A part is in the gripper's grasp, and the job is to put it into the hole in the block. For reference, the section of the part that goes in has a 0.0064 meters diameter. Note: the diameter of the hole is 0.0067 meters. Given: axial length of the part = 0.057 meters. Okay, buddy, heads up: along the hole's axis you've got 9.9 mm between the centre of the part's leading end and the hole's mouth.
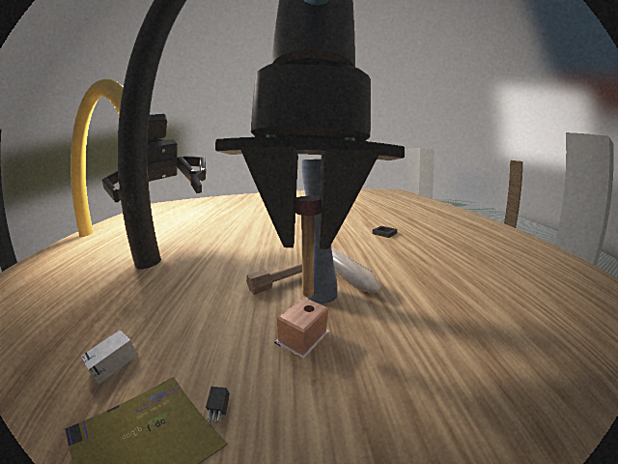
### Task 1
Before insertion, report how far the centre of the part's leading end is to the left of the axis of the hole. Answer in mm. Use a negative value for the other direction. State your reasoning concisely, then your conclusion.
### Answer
Tip at (308, 296), hole at (309, 308)
Gap along the axis ≈ 9.9 mm
Pushed straight in, it lands at (307, 309)
Its miss has a component of 1.6 px left
Scale that way ≈ 1.65 px/mm
Offset = 1.6 / 1.65 = 1.0 mm
Final answer: +1.0

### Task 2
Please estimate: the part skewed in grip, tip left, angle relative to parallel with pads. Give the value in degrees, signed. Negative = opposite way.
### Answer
-2

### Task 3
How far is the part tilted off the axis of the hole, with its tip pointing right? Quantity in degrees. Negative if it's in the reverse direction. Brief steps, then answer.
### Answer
Tip at (308, 296)
50 mm back along its center line: (307, 212)
If it were straight, that would be at (311, 212)
The difference has a component of 3.9 px left
At about 2.04 px/mm, that's 3.9 / 2.04 = 1.9 mm
Its tail end leans asin(1.9 / 50) = 2° that way, so its tip points right
Final answer: +2

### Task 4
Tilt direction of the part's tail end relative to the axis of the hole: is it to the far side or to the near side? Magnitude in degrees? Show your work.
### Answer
If it were straight, the part would be seen about 54° from end-on
It's seen about 53° from end-on
Its tail end leans 54 - 53 = 1° to the near side, so its tip points to the far side
Final answer: near side, 1°
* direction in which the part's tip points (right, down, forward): [0.00, 0.94, 0.35]
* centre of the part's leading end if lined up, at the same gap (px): (309, 295)
